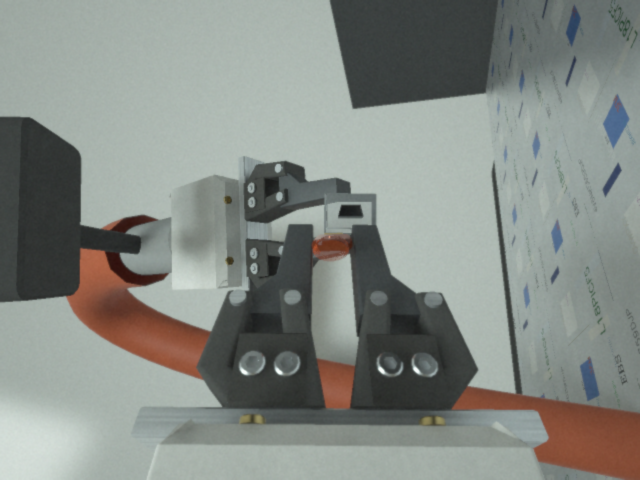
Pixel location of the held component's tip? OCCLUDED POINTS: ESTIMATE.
(333, 237)

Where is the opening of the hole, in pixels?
(350, 210)

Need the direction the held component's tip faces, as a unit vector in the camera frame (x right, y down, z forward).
[0.06, -0.10, 0.99]

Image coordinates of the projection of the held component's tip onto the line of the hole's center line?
(351, 209)

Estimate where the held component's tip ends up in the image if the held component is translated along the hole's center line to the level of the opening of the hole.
(333, 237)

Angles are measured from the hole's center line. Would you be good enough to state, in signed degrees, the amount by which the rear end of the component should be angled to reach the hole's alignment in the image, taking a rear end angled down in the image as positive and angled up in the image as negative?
-8.4°

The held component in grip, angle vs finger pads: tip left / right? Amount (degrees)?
Right, 3.7°

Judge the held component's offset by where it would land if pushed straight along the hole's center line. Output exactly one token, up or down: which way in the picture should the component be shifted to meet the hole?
up

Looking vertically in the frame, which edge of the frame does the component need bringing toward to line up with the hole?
The top edge

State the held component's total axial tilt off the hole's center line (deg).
8.4°
